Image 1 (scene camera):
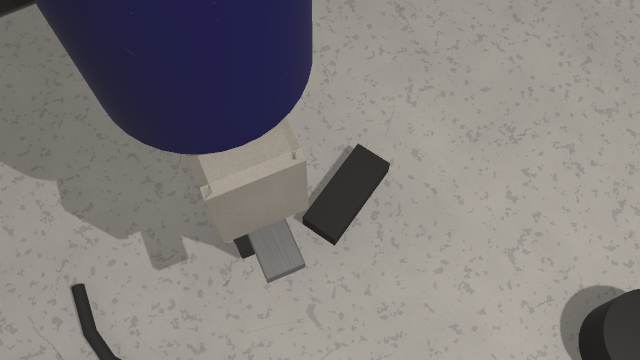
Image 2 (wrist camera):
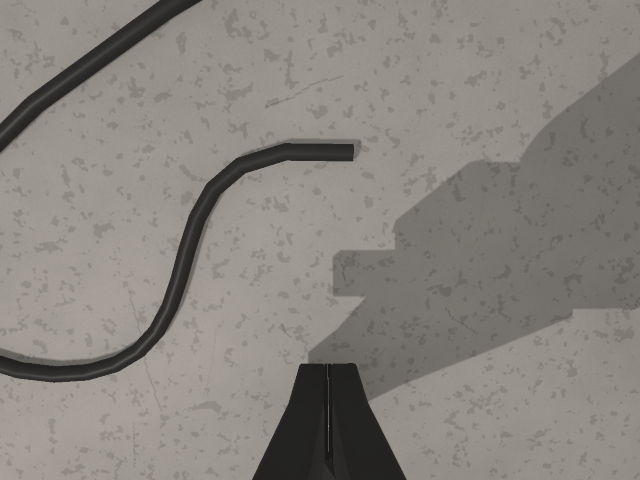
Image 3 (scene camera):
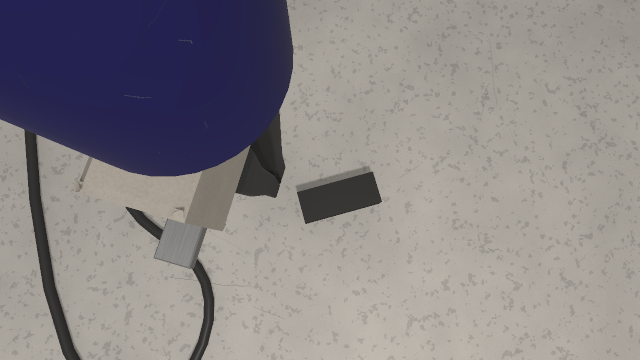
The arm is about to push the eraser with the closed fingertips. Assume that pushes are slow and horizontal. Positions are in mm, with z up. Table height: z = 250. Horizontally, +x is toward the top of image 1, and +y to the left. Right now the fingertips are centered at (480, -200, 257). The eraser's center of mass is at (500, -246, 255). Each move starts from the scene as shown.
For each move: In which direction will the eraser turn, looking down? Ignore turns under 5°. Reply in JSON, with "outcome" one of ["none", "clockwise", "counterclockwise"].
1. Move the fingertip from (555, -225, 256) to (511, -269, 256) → {"outcome": "clockwise"}
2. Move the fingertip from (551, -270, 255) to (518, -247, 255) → {"outcome": "counterclockwise"}
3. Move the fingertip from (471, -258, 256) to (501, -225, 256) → {"outcome": "clockwise"}
